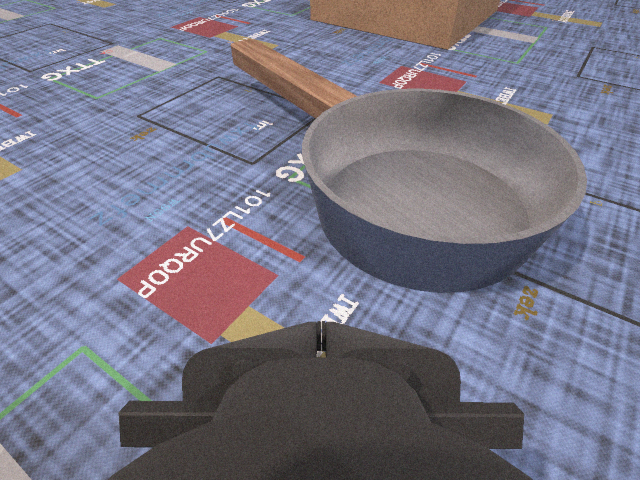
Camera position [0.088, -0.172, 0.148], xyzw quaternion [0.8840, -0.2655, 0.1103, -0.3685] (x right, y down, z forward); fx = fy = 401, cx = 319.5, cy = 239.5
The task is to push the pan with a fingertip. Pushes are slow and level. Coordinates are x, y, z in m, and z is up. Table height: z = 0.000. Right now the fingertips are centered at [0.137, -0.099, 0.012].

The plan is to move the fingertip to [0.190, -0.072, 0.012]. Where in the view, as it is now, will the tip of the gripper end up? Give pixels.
[381, 236]

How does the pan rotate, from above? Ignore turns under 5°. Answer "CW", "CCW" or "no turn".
no turn

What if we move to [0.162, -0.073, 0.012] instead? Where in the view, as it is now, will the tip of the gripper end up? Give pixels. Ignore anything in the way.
[336, 260]
